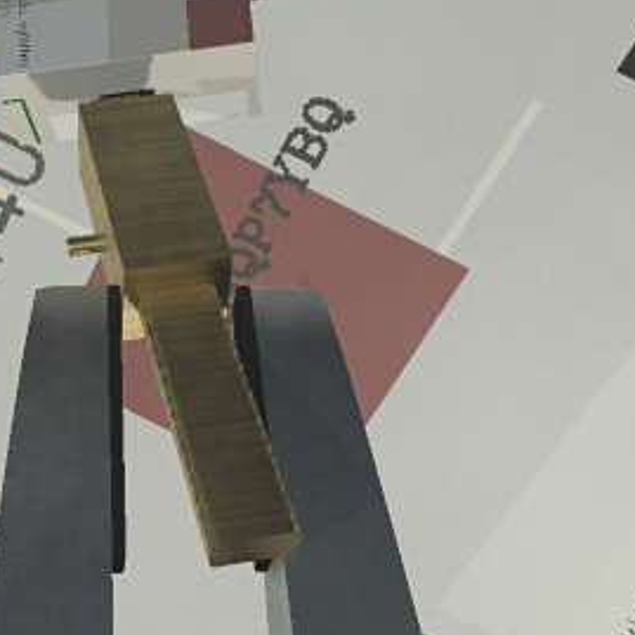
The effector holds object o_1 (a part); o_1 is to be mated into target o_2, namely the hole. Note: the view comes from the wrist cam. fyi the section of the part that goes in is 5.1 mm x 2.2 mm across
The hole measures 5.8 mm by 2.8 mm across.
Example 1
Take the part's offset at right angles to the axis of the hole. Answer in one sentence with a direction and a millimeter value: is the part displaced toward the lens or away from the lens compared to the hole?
It is displaced 2.1 mm toward the lens.
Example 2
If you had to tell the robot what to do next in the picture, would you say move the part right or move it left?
I'd say move it right.
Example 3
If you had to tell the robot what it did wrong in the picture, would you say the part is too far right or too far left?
I'd say it's too far left.
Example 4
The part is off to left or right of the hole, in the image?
Left
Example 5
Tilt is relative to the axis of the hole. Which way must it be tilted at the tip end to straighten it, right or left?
right
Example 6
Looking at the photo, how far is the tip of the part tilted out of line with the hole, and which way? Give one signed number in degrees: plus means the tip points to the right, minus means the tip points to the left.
-9°
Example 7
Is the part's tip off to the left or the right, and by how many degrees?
The left, 9°
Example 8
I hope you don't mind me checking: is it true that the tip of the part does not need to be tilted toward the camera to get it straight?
No
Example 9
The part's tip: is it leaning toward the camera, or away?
away
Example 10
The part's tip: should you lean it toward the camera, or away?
toward
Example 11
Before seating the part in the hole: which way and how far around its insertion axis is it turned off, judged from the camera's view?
clockwise 12°
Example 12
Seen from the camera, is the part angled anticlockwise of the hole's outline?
No
